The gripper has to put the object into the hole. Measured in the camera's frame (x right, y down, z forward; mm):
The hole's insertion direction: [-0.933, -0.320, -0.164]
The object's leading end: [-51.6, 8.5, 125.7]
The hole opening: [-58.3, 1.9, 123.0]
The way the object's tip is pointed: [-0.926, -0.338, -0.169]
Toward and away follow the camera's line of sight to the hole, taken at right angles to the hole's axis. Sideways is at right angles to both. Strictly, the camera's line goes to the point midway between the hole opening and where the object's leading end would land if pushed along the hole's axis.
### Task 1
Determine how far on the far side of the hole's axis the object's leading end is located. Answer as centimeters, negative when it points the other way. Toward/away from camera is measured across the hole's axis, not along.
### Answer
0.2

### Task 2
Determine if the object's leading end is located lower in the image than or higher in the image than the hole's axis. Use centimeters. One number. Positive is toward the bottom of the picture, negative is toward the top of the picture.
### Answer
0.4

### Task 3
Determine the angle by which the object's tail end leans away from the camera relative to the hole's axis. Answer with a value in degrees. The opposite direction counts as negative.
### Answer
0

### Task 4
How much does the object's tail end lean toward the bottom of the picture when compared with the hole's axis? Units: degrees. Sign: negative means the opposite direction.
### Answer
1
